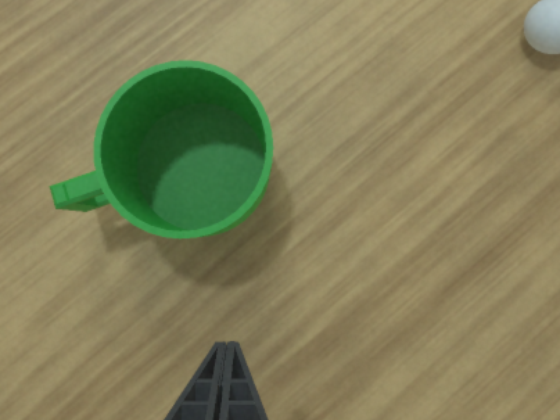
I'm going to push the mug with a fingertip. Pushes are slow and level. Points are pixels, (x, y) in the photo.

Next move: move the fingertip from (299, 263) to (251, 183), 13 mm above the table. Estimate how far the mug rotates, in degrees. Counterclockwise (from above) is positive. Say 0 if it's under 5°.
9
